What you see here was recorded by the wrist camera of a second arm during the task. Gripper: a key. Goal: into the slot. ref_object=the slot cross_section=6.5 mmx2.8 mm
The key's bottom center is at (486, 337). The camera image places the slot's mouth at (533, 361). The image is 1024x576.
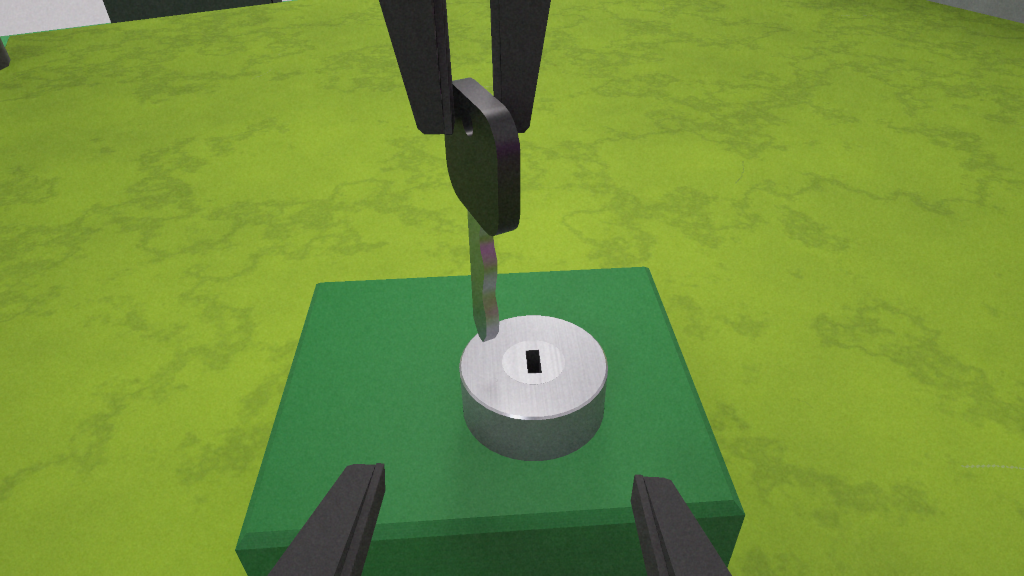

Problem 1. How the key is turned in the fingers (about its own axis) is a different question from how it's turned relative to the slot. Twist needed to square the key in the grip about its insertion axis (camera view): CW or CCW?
CW

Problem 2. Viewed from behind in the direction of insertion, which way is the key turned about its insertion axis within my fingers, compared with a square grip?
Anticlockwise

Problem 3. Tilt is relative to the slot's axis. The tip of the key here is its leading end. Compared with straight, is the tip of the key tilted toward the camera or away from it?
The tip is tilted 2.9° away from the camera.

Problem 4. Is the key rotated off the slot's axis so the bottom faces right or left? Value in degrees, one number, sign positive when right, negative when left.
-0.8

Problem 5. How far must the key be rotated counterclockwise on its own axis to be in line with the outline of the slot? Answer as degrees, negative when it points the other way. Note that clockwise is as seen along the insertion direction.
-23.2
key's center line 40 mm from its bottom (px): (479, 145)
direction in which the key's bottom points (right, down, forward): [-0.01, 0.77, 0.64]
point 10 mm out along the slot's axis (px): (533, 322)
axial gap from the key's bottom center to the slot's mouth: 6.7 mm
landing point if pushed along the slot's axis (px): (488, 362)
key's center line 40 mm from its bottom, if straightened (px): (475, 139)
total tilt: 3.1°
